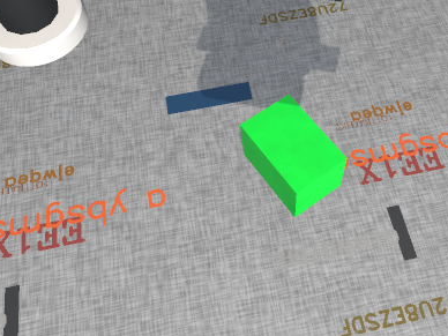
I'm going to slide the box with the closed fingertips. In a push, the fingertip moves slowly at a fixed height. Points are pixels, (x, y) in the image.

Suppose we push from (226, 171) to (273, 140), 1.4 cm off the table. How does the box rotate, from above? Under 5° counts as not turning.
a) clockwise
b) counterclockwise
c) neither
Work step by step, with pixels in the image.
In the image, it goes mostly right.
The center of mass is at (291, 156). Projected to the push's height, it's at (291, 161).
The push's line passes above the center of mass.
Pushing right, above the center of mass, turns it clockwise.
Answer: a
